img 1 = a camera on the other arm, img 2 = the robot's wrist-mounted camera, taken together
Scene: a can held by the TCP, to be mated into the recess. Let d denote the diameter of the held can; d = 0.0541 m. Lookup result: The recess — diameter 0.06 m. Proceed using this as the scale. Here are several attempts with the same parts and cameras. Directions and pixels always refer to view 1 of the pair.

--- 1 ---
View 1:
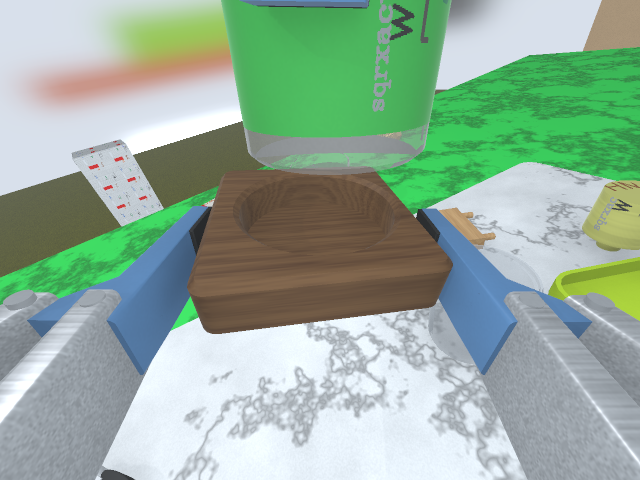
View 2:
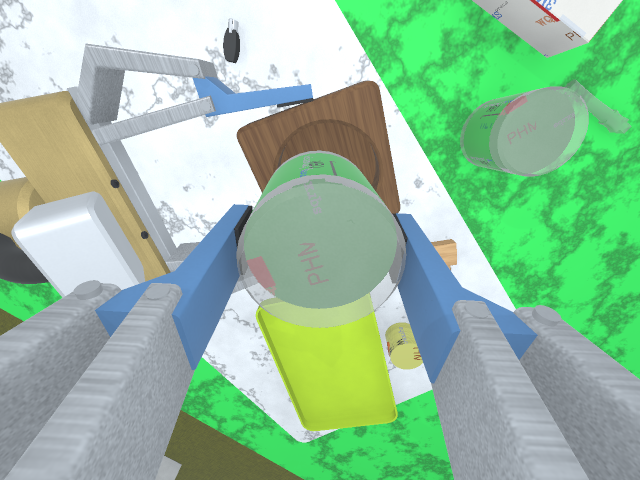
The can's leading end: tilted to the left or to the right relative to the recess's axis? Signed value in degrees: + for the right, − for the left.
4

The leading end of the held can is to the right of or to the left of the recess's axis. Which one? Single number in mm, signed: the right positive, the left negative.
5

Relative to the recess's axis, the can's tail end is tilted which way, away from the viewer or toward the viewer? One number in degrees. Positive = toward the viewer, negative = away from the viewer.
-4

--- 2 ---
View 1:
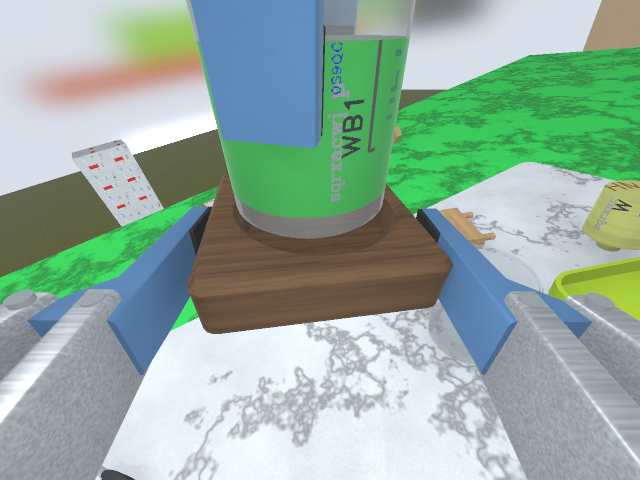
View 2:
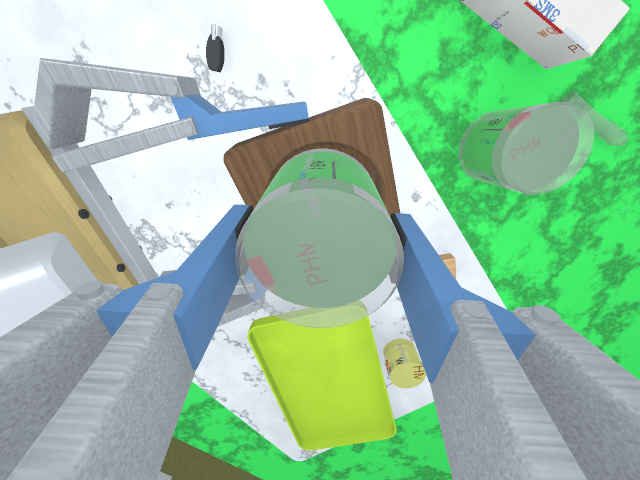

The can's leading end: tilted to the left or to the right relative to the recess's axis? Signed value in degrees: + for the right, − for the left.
2

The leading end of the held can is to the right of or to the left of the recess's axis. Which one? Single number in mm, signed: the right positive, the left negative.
-3

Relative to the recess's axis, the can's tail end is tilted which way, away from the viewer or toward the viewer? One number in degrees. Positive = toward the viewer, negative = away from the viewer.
2

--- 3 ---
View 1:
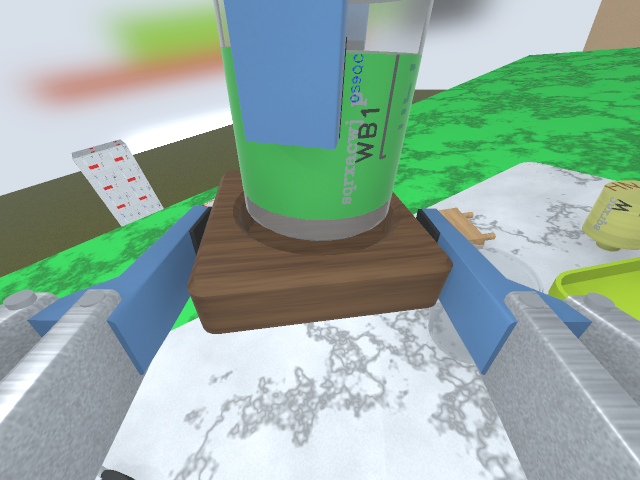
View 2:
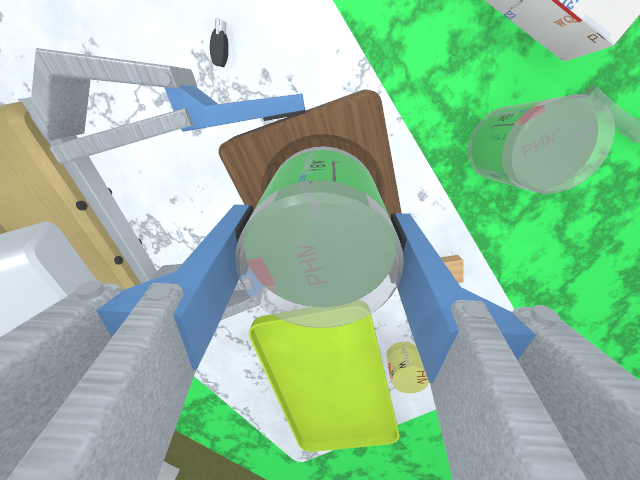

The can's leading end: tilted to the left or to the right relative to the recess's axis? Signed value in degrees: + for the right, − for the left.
0

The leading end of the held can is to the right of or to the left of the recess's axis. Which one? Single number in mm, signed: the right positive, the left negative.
0

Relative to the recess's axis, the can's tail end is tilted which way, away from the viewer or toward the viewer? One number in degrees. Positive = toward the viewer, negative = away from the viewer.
0

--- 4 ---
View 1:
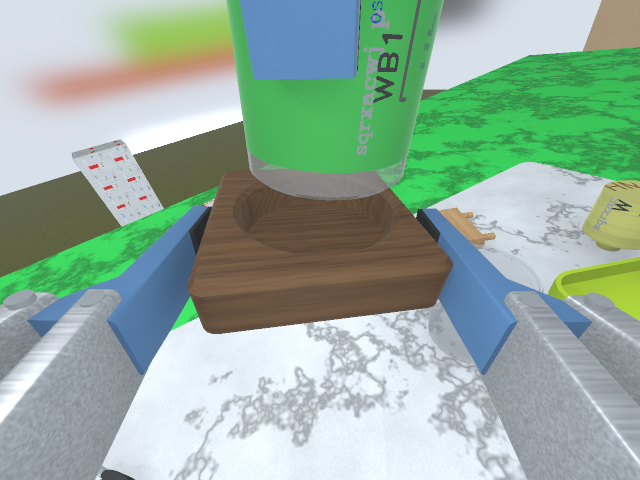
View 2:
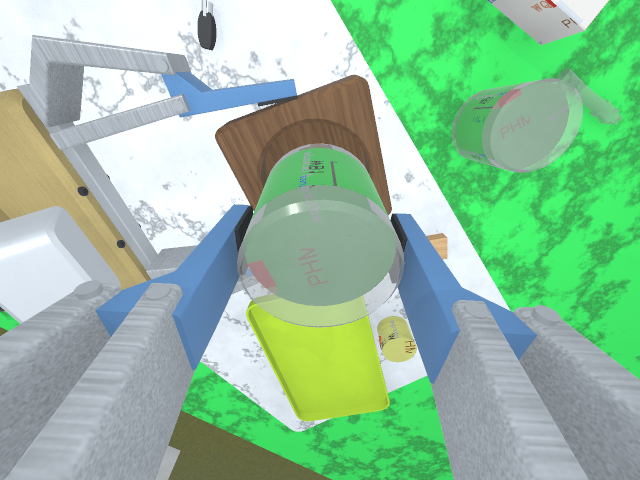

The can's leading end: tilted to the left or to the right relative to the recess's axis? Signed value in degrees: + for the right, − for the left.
0

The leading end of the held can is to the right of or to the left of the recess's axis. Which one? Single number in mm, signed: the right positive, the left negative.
3

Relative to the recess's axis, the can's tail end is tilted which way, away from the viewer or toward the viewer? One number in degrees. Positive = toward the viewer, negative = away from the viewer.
0

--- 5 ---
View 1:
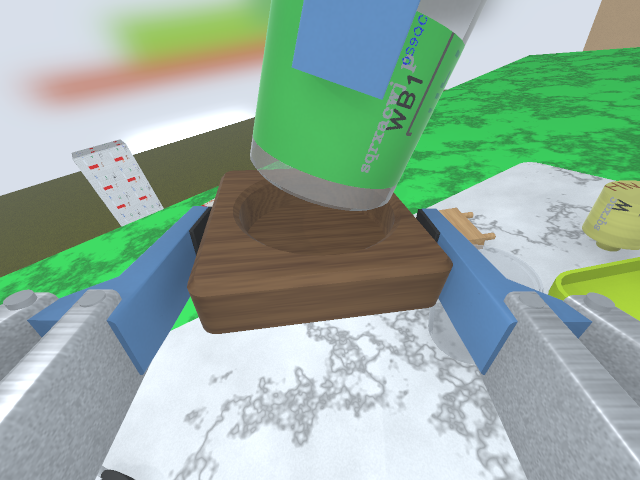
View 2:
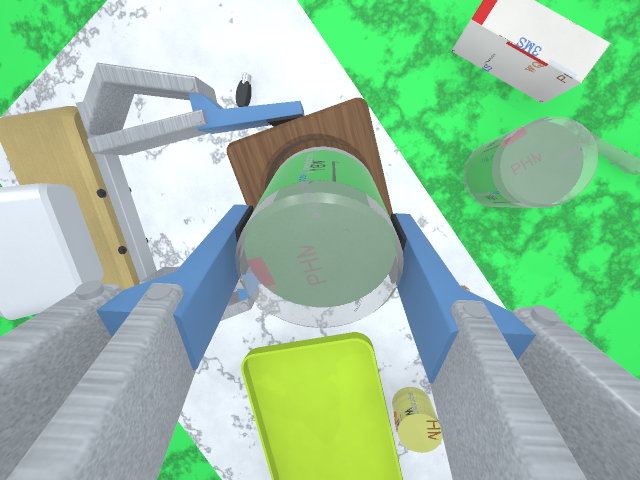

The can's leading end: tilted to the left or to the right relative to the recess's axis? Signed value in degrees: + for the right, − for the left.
-15

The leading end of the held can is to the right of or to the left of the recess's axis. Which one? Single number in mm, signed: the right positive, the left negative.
1

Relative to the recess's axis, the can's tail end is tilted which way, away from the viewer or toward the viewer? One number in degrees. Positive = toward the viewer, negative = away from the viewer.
-2
